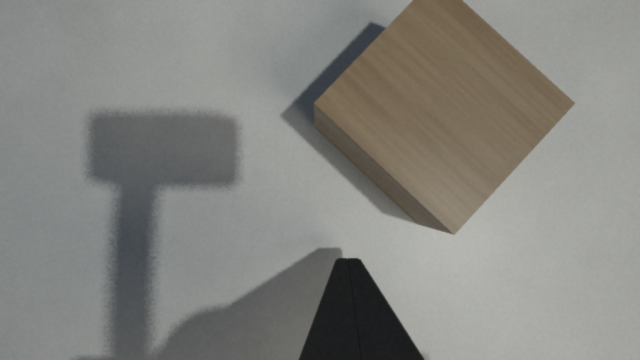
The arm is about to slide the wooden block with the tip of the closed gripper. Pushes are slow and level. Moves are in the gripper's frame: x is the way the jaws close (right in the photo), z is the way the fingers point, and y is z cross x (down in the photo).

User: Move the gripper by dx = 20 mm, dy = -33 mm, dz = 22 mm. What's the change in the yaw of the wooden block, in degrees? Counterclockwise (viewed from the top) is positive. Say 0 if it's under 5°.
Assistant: 0
